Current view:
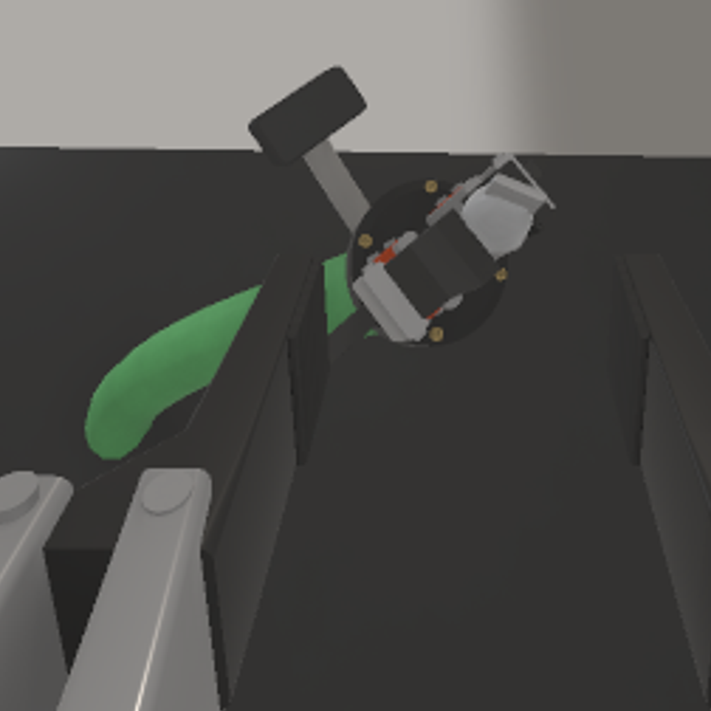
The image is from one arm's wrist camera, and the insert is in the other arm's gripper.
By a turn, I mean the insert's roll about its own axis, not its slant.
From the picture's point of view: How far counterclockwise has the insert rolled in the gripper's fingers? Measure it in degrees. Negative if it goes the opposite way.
28

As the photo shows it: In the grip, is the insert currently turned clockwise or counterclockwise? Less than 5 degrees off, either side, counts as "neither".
Counterclockwise
